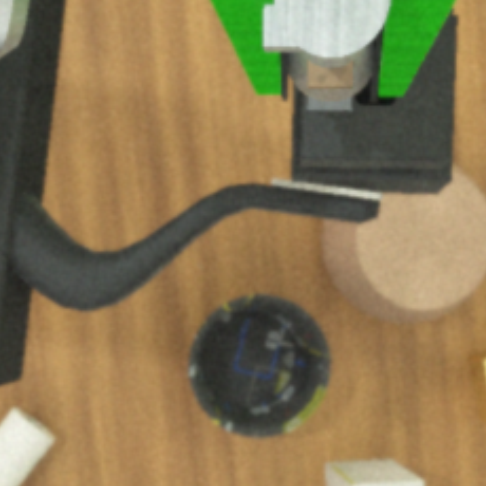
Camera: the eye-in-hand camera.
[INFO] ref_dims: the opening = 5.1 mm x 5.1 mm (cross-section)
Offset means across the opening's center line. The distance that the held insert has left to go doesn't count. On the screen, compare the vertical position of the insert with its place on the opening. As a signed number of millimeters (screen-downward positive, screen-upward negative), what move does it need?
-1 mm
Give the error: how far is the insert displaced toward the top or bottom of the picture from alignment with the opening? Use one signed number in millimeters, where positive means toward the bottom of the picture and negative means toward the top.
+1 mm
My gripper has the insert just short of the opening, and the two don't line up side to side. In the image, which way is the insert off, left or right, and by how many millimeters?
Left, 6 mm
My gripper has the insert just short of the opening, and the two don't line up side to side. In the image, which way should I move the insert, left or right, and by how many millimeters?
Right, 6 mm
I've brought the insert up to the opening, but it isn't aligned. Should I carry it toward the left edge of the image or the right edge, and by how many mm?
The right edge, 6 mm
